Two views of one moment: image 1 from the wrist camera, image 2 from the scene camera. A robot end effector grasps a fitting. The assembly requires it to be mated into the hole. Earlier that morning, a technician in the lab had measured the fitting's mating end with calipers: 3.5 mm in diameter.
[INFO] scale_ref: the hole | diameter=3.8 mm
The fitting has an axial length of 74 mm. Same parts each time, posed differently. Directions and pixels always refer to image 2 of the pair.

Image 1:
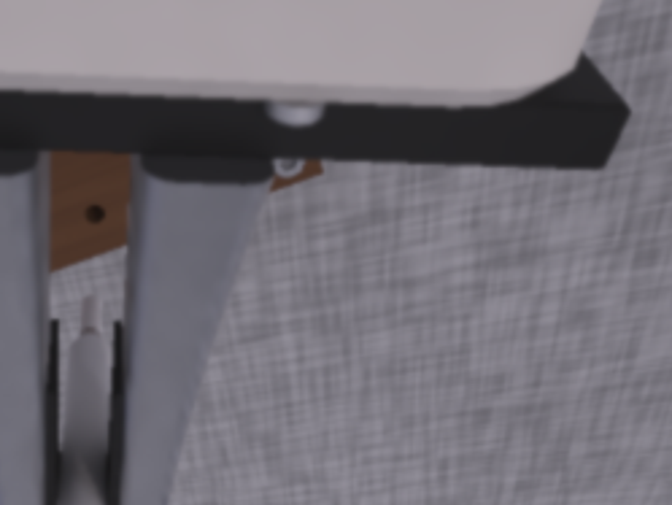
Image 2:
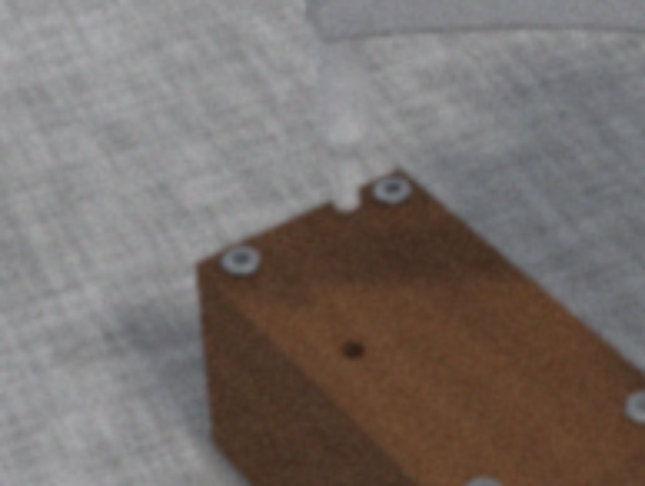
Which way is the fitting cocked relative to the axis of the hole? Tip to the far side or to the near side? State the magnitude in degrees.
1 degree to the near side

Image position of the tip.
(346, 203)

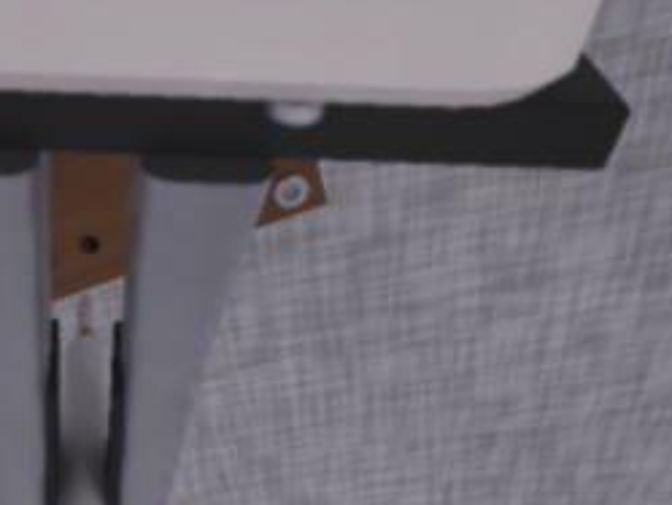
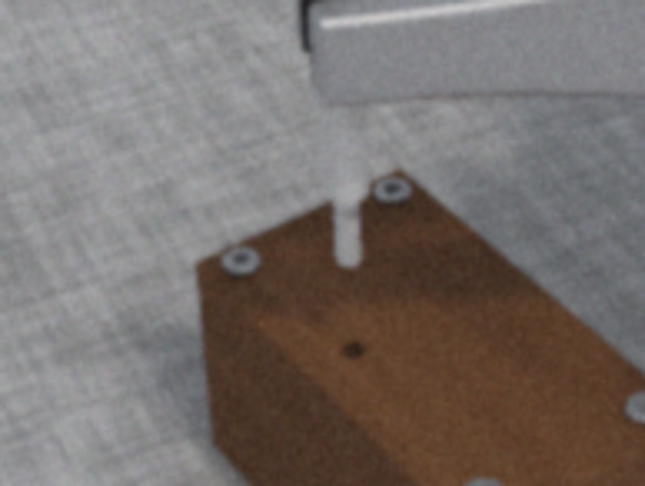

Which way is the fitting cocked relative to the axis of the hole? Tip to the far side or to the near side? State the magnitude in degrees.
0 degrees

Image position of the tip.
(348, 259)

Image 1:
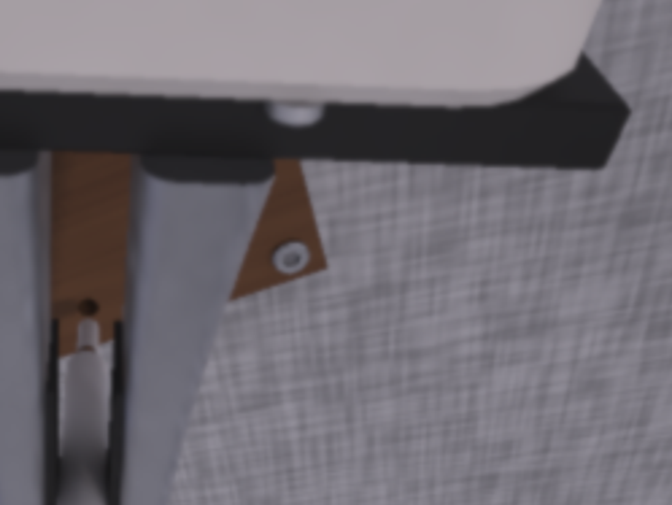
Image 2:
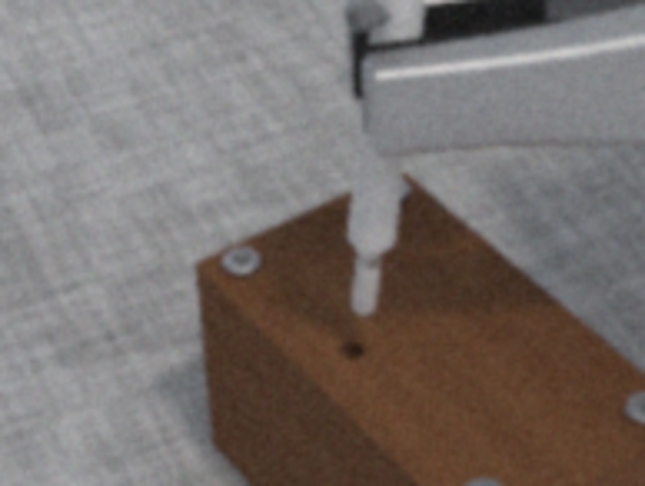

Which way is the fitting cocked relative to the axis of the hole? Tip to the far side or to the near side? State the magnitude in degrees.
1 degree to the near side

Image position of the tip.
(363, 307)
